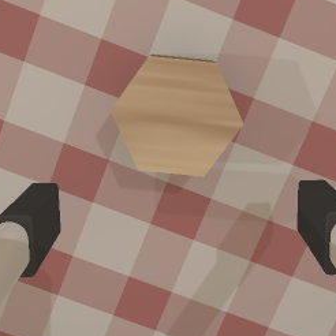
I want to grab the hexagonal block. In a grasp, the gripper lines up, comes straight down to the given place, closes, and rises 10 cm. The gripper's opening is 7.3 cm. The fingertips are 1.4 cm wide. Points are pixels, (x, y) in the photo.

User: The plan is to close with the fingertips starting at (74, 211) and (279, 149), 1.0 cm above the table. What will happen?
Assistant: A finger catches its edge, and pushes it aside.
